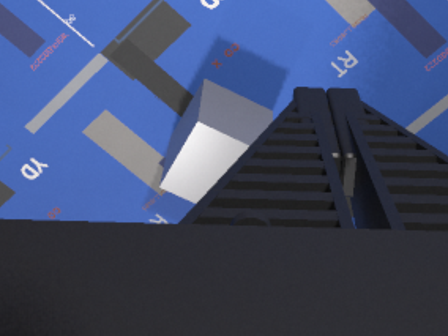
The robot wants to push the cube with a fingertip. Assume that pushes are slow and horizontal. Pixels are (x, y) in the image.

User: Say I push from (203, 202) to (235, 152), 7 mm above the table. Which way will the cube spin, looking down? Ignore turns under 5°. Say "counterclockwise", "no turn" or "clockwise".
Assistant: counterclockwise

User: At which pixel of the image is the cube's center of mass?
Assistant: (219, 147)

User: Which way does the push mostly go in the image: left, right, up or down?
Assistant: up
